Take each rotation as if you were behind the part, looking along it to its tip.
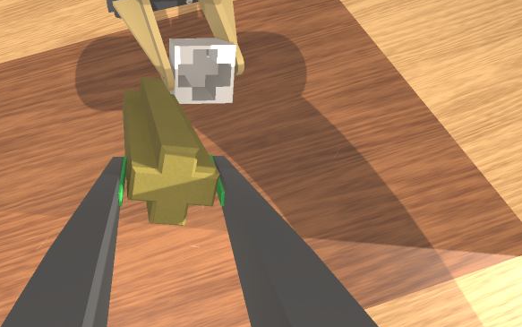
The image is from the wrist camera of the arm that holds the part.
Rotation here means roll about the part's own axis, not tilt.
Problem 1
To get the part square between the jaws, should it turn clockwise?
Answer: No
